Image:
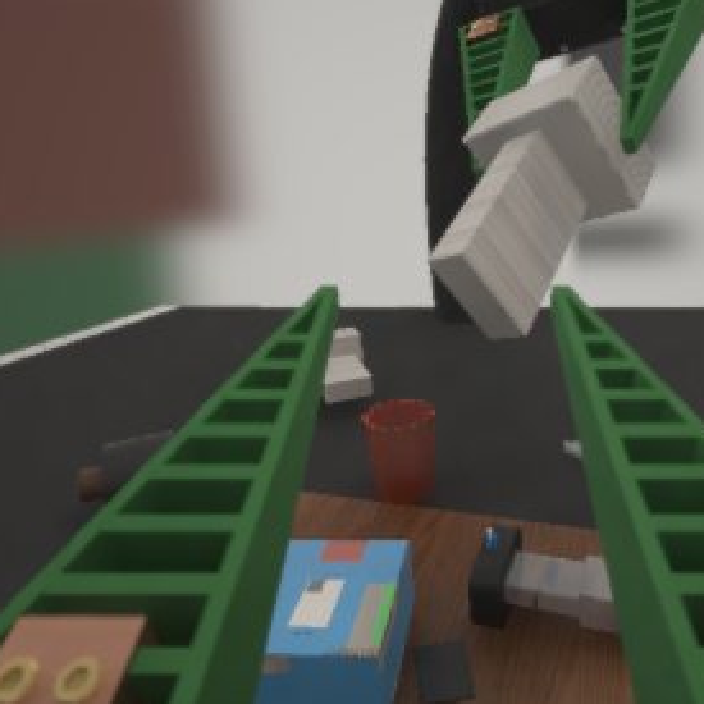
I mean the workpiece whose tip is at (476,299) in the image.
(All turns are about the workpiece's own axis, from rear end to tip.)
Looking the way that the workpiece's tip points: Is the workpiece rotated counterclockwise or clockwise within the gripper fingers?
Clockwise

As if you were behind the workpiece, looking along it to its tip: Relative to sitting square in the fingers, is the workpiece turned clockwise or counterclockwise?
Clockwise

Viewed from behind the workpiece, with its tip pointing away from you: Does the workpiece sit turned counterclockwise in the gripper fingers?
No
